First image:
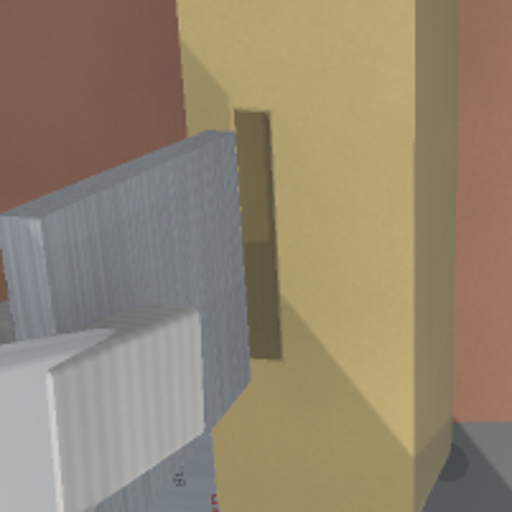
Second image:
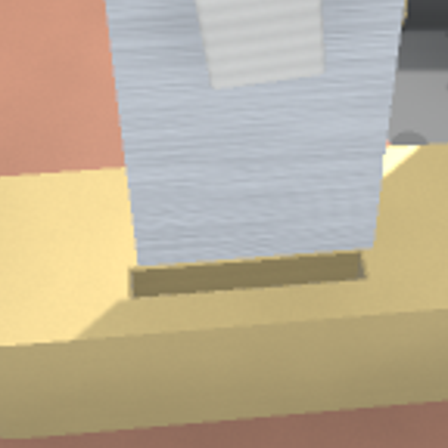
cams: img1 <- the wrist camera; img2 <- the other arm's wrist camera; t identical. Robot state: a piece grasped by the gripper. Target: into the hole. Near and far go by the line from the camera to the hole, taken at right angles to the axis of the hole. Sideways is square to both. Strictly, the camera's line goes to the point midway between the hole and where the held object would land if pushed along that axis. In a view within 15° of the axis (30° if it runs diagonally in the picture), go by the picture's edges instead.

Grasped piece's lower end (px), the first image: (230, 261)
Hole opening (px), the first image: (257, 242)
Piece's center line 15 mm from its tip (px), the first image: (198, 287)
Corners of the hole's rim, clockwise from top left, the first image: (232, 110), (267, 113), (280, 362), (248, 359)
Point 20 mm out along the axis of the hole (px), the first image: (206, 272)
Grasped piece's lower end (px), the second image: (255, 248)
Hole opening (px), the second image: (247, 273)
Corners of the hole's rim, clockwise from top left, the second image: (130, 269), (360, 250), (365, 277), (131, 296)
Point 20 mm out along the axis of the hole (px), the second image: (247, 203)
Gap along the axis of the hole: 8.8 mm
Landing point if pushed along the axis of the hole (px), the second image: (254, 277)
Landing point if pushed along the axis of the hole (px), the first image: (252, 248)
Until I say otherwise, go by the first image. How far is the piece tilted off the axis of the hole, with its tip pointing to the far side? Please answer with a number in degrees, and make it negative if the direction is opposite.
4
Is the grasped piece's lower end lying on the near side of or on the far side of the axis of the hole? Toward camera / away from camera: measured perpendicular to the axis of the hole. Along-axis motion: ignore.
Far side
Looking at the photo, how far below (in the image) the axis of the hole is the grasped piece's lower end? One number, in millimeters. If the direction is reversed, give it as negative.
0.4
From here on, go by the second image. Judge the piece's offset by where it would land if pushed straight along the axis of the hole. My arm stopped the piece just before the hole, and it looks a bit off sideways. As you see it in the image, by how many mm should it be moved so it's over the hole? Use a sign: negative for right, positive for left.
+1.2 mm
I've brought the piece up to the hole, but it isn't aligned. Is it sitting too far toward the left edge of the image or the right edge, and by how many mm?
The right edge, 1.2 mm
